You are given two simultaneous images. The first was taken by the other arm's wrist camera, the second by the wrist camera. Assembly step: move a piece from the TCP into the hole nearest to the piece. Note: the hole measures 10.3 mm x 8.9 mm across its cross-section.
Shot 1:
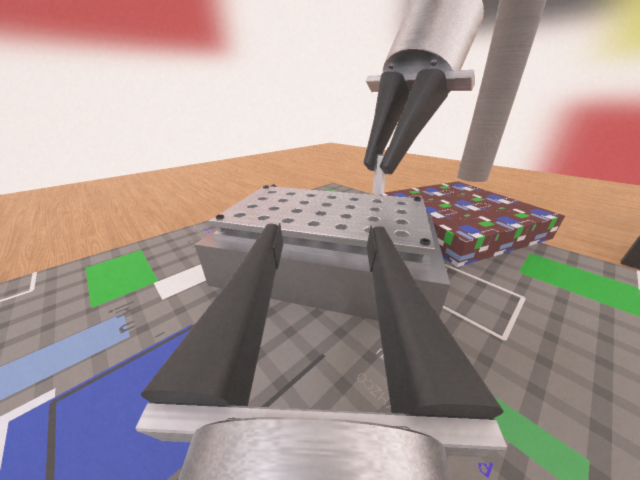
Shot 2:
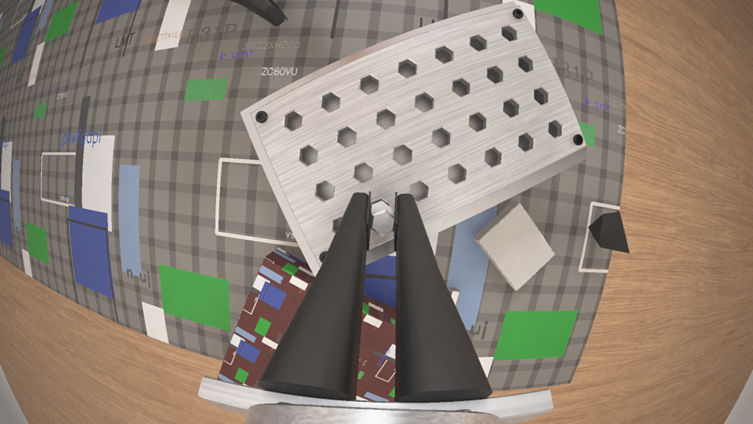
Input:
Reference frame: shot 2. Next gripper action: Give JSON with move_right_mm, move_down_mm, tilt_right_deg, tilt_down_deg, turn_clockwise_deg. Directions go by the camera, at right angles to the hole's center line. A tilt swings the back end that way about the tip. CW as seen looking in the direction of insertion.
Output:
{"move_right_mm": -0.1, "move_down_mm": -0.1, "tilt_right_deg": -2, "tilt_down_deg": -1, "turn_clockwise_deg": -4}
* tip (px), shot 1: [378, 193]
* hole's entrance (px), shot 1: [377, 200]
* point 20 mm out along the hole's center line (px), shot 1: [379, 178]
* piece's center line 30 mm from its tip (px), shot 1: [381, 158]
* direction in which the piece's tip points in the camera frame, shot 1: [0.02, 0.88, 0.47]
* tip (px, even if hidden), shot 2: [380, 211]
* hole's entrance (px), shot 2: [380, 209]
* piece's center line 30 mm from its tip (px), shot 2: [382, 222]
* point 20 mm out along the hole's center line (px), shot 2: [380, 214]
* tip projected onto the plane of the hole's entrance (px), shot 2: [380, 209]
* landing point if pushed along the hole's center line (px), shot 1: [377, 200]
